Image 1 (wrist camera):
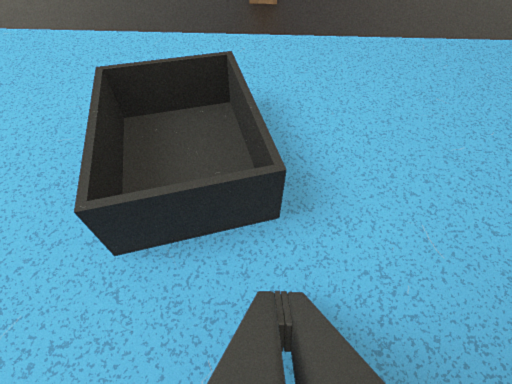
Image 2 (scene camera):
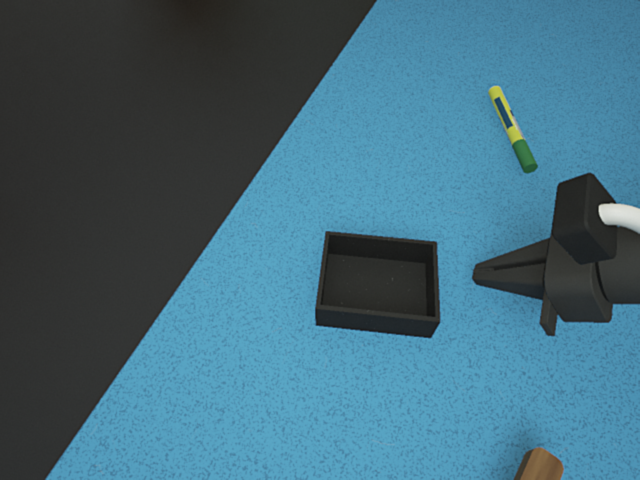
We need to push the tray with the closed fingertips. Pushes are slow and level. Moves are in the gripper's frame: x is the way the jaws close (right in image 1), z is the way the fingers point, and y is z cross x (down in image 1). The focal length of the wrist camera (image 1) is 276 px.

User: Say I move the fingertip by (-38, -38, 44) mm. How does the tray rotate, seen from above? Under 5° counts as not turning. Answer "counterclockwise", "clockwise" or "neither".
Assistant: neither

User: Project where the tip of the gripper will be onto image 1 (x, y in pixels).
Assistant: (203, 184)
